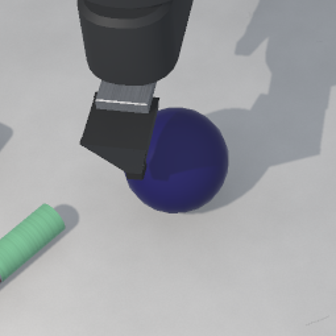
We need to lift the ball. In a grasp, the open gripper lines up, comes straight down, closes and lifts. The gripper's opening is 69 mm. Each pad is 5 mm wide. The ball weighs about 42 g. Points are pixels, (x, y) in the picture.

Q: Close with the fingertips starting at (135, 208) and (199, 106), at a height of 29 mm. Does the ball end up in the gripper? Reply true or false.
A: true
